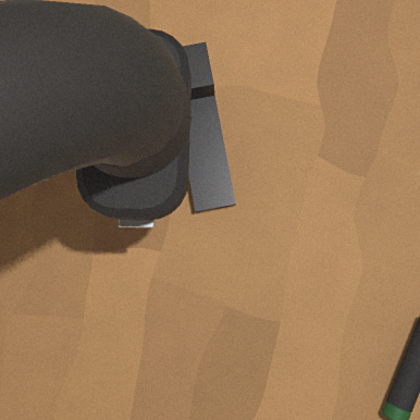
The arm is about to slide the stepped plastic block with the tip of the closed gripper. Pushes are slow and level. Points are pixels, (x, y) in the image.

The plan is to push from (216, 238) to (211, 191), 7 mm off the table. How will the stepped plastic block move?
It slides along with almost no turn.
